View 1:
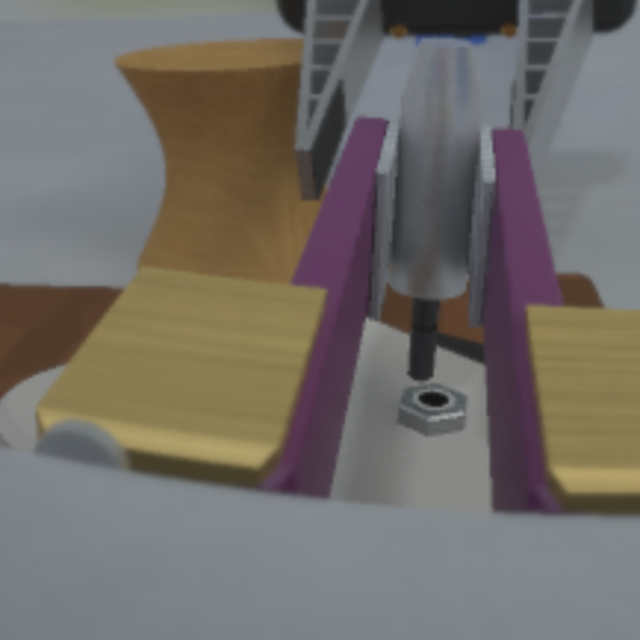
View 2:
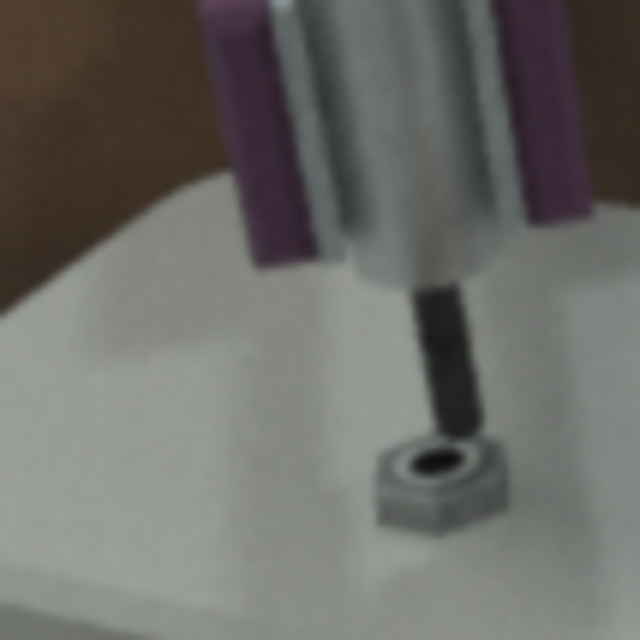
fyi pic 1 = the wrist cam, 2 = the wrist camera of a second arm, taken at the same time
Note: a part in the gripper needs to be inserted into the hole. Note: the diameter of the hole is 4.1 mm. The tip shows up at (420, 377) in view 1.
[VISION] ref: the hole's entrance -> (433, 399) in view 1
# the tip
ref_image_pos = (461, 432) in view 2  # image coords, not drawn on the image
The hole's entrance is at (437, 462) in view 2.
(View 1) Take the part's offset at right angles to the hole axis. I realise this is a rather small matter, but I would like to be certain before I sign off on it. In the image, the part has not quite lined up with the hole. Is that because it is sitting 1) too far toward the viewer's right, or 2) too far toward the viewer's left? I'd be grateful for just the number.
2
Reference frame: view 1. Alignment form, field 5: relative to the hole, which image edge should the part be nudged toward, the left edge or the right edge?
Right edge
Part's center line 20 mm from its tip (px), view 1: (430, 241)
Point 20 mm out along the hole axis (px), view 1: (444, 267)
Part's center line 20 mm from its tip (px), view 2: (413, 170)
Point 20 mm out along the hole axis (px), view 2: (389, 199)
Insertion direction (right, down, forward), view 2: [0.14, 0.85, 0.50]
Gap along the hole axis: 2.7 mm
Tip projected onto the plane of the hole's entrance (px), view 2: (467, 466)
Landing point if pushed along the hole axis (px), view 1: (419, 393)
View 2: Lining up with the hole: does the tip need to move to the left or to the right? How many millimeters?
Left, 1.9 mm
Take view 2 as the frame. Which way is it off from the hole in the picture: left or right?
Right
